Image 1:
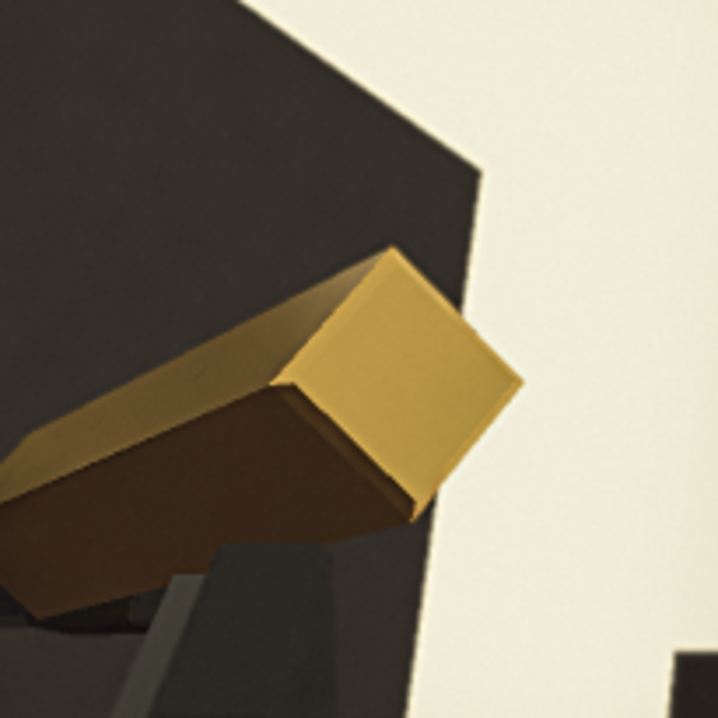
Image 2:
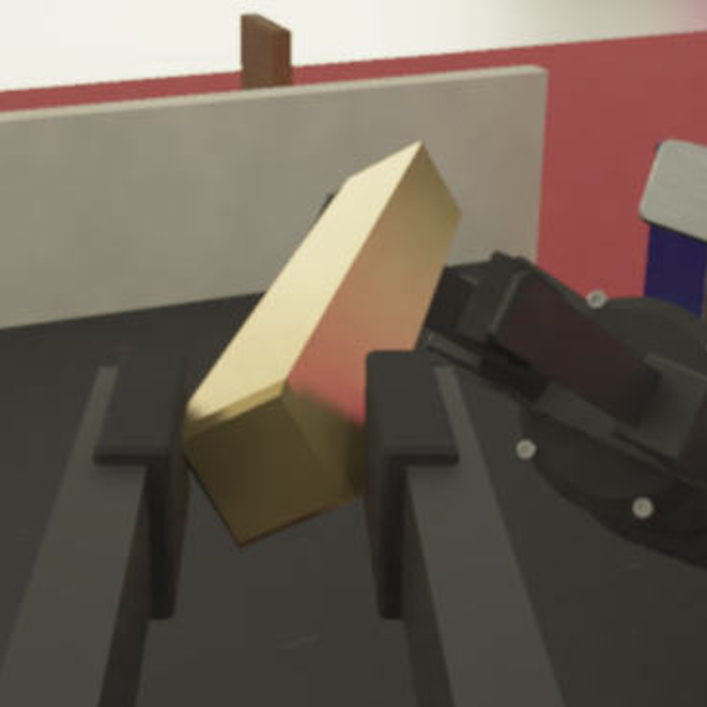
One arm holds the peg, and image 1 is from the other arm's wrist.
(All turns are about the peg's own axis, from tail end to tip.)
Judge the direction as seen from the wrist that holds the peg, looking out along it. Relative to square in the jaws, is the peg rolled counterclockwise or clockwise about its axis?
counterclockwise
